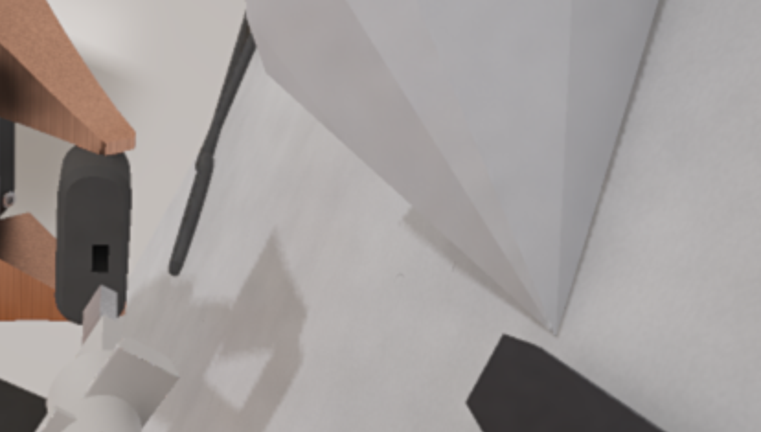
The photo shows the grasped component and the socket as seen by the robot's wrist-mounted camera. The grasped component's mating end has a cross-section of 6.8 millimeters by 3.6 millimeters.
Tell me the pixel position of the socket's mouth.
(100, 258)

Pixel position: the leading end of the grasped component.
(100, 301)

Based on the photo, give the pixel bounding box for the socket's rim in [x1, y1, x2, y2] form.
[91, 244, 109, 272]

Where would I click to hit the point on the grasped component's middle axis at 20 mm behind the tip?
(98, 354)

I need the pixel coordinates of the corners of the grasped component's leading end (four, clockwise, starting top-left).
(100, 283), (116, 292), (99, 318), (83, 310)

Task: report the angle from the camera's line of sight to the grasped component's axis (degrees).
28

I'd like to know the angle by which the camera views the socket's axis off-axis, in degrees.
25

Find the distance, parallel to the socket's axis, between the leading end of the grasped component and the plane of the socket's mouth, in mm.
26.4 mm

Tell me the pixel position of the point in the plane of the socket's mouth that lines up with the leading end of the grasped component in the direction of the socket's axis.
(101, 246)

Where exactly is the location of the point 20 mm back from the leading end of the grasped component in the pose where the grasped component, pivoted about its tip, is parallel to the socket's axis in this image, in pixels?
(98, 354)

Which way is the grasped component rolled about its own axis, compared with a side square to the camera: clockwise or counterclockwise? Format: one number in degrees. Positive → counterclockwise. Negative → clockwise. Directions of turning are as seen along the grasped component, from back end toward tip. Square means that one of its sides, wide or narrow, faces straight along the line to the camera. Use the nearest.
-29

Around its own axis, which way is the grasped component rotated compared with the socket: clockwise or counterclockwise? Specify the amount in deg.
28° clockwise

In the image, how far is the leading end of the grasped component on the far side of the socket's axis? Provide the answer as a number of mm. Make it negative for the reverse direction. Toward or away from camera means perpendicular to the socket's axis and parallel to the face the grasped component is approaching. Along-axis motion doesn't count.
-3.2

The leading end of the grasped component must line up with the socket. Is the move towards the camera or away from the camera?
Away

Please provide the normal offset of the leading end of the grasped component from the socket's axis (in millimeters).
3.2
